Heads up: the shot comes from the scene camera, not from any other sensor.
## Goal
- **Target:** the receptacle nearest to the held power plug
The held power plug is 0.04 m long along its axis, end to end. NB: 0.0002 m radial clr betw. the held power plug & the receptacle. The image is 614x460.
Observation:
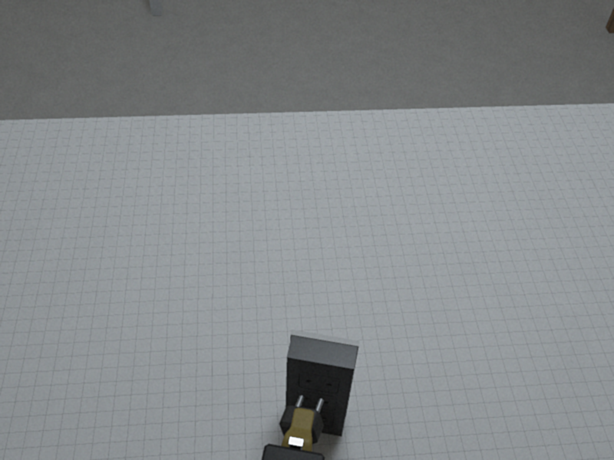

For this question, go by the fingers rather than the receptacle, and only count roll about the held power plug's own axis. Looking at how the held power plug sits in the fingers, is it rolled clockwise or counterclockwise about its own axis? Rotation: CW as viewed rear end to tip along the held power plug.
Counterclockwise

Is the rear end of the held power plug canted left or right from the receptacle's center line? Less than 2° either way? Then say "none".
Left

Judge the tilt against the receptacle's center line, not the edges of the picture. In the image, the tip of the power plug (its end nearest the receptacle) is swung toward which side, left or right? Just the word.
right

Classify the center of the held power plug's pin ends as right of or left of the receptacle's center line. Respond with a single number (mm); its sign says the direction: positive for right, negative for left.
-4.0

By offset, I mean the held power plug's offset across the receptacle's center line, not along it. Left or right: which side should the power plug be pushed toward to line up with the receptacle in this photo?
right

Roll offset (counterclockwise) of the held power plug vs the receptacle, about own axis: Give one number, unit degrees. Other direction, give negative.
+15

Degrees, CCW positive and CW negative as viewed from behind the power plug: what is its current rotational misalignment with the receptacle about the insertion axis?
15°

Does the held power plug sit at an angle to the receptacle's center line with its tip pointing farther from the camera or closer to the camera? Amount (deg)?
Farther, 6°

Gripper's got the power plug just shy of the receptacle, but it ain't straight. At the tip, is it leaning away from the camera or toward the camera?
Away

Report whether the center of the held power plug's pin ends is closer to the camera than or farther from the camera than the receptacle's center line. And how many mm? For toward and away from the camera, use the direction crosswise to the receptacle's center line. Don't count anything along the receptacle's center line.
Farther, 0.4 mm
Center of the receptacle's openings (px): [318, 383]
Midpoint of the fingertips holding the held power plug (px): [304, 418]
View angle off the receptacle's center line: 62°
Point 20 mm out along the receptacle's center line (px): [315, 402]
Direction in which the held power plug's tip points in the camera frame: [0.32, -0.64, 0.70]
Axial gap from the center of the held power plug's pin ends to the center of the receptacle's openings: 16.1 mm
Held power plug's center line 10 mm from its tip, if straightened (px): [309, 408]
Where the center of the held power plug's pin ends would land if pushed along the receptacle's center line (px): [314, 382]
